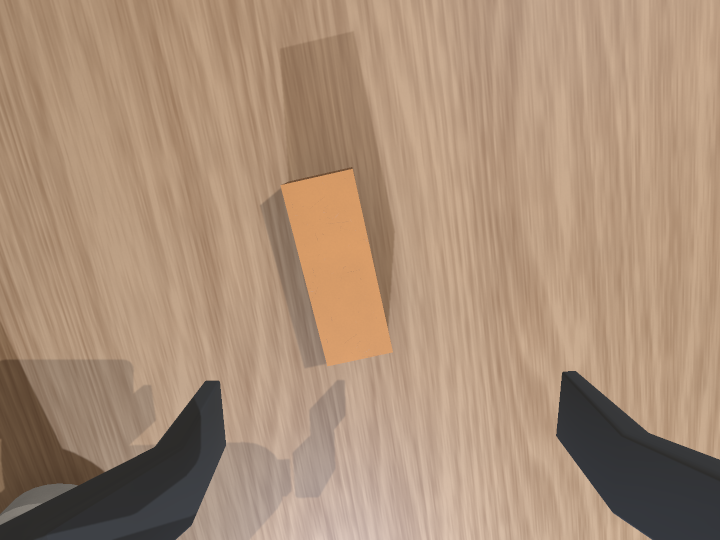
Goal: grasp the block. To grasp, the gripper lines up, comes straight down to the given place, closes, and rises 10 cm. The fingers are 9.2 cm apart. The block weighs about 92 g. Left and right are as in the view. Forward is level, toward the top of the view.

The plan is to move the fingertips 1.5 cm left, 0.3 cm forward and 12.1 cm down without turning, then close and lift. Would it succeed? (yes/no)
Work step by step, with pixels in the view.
Open fingertips: [255, 283] and [431, 279]
Their height above the table: 2.0 cm
Way in: clear.
The fingers overlap it by 1.1 cm from their tips.
Width at the pads: 3.8 cm
Once gripped, the pads press on it about 5° from head-on.
Weight: about 92 g
Center of mass: [340, 265], 0.8 cm horizontally from the middle of where it's gripped
The pads can hold that.
Answer: yes
